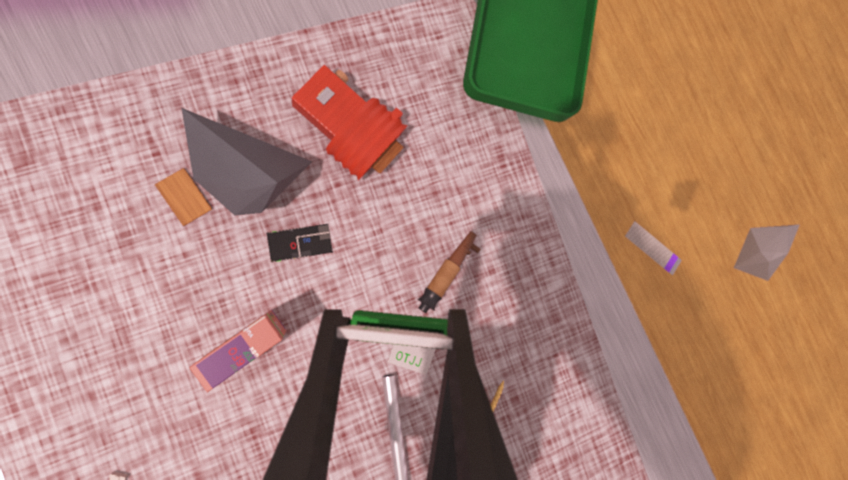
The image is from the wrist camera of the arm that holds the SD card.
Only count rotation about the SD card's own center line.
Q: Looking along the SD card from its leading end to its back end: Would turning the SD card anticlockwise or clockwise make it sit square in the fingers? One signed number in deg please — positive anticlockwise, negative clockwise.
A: -6

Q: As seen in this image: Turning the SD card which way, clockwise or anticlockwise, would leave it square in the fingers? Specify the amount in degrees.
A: 6 deg anticlockwise

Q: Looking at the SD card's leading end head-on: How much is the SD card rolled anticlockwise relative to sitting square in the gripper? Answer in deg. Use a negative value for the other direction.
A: +6
